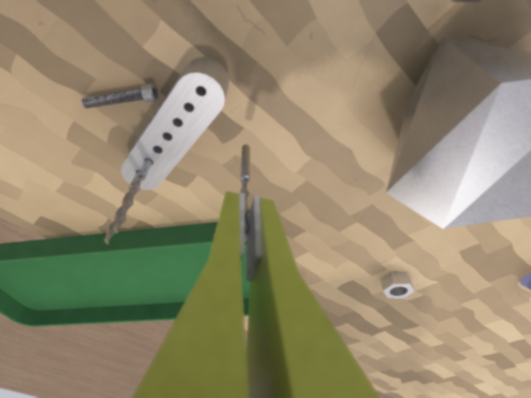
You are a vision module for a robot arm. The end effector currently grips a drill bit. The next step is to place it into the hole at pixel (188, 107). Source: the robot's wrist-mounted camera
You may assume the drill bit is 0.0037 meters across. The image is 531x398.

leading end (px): [245, 147]
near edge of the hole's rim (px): [189, 102]
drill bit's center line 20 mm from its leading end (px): [245, 172]
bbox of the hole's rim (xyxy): [183, 102, 194, 112]
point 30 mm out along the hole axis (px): [171, 149]
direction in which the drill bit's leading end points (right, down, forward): [-0.04, -0.61, 0.79]
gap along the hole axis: 0.2 cm
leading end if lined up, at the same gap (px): [188, 109]
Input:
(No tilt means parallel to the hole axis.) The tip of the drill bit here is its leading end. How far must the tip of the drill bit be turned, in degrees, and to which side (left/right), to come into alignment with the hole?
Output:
3 degrees, right
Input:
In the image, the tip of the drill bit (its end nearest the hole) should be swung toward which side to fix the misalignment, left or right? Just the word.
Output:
right
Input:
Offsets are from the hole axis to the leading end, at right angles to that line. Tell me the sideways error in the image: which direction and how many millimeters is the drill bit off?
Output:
Right, 28 mm
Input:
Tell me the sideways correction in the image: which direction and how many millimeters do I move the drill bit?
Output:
Left, 28 mm
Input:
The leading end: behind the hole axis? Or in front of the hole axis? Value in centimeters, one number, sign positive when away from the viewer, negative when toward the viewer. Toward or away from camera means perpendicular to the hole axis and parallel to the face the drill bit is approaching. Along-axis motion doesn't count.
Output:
1.0
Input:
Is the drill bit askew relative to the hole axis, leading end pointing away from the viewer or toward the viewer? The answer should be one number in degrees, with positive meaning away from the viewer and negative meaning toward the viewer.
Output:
7
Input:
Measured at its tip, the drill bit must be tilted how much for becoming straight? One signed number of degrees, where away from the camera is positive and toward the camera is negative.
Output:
-7°
